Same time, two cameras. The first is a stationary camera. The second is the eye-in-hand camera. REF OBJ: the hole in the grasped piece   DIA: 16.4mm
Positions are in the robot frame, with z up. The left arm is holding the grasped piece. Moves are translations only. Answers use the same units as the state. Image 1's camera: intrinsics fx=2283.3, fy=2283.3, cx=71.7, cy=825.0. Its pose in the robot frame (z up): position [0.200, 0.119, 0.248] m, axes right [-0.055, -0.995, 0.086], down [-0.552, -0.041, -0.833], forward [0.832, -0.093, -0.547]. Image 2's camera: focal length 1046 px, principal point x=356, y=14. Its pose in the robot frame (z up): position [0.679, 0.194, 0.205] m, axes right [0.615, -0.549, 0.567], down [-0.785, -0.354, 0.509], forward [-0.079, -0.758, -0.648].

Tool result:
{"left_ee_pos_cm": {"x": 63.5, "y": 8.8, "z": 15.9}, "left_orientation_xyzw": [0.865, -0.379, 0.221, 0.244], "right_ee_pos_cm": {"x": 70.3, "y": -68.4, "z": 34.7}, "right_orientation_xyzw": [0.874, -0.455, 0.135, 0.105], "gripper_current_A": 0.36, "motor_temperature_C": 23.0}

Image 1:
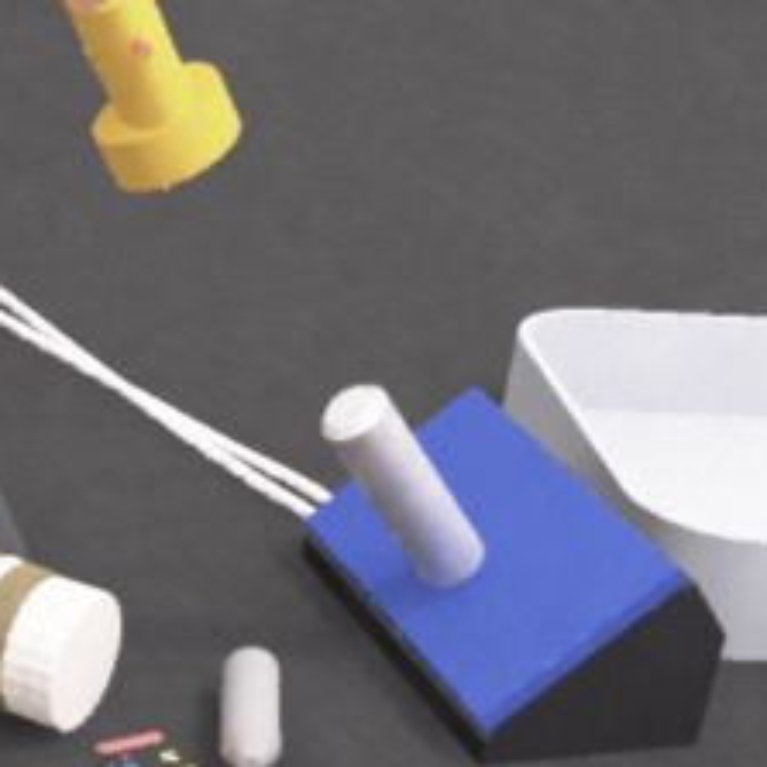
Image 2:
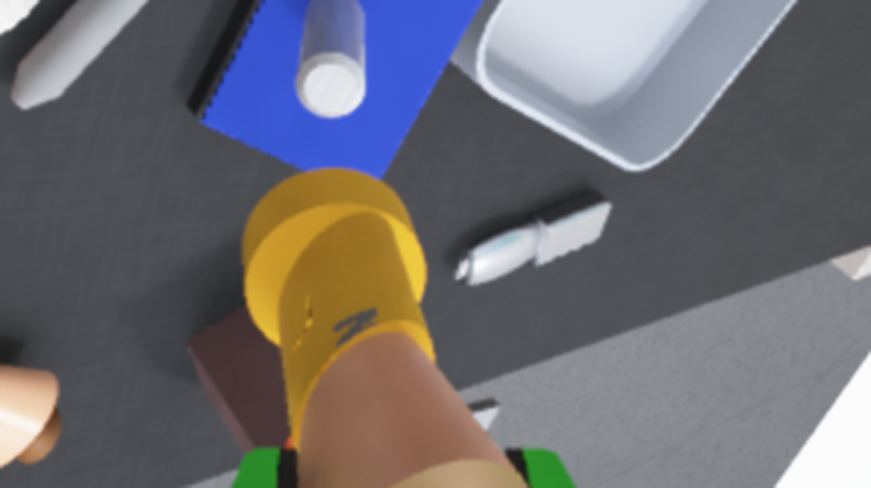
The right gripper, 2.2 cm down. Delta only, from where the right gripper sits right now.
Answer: {"x": 0.0, "y": 0.0, "z": -2.2}
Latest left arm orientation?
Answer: [0.865, -0.379, 0.221, 0.244]
